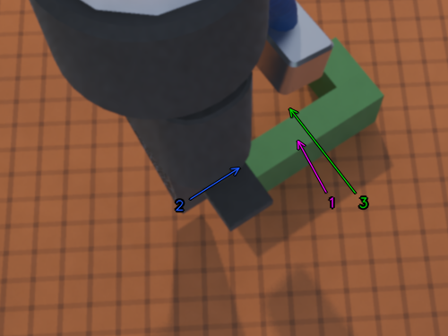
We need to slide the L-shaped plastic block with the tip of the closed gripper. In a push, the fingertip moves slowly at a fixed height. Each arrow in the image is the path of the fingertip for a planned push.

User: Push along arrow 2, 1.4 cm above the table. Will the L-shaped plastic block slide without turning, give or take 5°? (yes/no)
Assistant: yes
